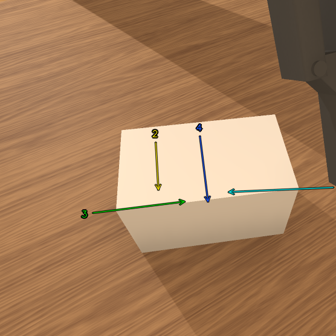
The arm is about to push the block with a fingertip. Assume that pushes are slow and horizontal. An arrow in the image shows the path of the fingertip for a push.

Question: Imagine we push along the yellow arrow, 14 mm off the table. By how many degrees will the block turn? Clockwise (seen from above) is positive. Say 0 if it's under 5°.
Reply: -21
